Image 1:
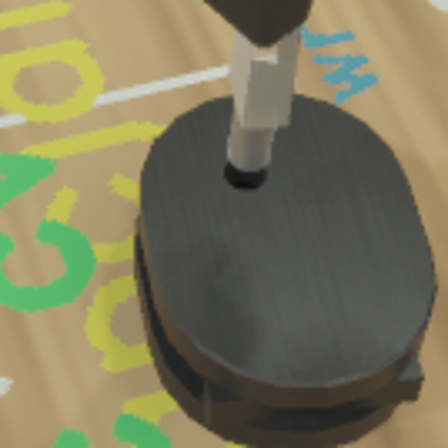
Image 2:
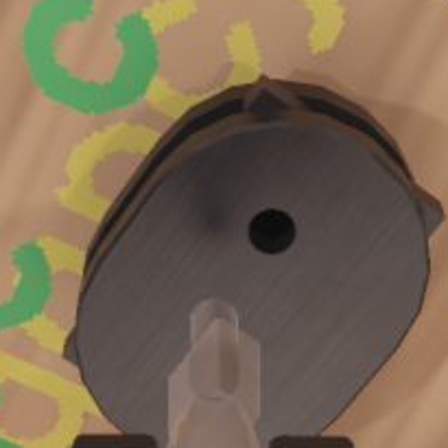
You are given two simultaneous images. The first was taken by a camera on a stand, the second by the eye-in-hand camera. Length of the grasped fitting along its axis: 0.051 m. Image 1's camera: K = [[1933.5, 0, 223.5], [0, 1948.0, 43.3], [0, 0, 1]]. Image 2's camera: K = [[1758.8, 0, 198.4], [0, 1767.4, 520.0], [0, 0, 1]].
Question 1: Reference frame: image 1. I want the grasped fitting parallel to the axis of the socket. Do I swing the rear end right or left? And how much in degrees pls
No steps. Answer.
0 deg

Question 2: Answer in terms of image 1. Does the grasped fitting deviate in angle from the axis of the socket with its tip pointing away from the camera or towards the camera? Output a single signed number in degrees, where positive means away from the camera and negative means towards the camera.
0

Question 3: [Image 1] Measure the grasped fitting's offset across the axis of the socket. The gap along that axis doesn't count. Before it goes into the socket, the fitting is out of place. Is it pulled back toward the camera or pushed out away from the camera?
Pulled back

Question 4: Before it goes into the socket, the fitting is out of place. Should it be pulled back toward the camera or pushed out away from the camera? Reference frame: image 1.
Pushed out
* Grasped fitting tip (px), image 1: (248, 155)
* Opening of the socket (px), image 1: (245, 173)
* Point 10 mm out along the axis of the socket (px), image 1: (255, 110)
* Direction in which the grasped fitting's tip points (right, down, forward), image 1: [-0.09, 0.68, 0.73]
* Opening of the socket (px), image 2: (272, 231)
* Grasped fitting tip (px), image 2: (214, 319)
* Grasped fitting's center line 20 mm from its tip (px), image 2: (213, 427)
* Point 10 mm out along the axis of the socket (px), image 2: (274, 275)
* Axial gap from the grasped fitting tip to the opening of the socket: 10.8 mm
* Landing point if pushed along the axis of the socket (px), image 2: (214, 270)
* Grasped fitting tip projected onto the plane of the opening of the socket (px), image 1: (238, 223)

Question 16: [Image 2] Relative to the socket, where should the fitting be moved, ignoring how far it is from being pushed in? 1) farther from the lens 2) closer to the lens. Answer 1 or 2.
2

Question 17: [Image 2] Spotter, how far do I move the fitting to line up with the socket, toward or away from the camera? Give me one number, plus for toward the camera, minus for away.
+3.7 mm

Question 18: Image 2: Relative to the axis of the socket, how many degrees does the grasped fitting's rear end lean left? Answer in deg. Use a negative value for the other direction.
0
